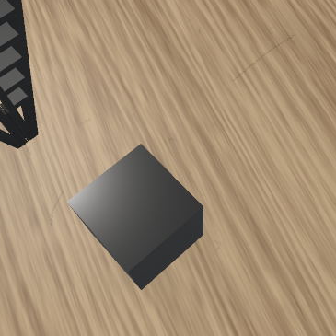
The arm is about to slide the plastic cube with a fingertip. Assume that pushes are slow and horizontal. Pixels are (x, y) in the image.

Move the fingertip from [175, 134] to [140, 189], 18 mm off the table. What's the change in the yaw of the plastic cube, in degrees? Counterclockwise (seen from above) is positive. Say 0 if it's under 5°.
19
